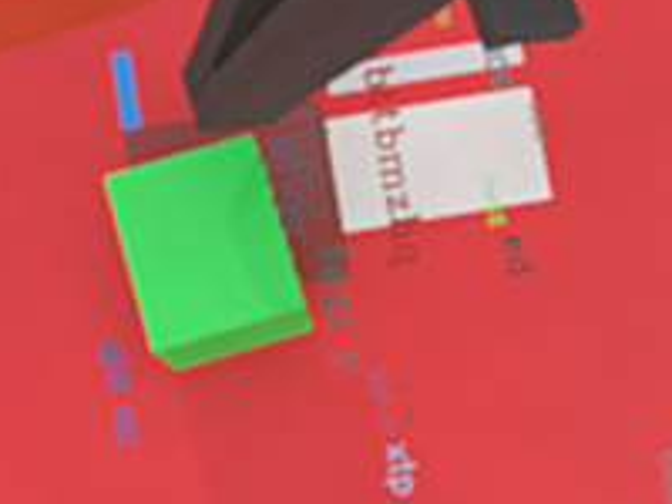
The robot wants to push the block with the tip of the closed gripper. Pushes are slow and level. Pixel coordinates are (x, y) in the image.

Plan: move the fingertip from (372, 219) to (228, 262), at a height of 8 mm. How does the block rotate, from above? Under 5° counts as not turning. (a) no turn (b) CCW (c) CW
a
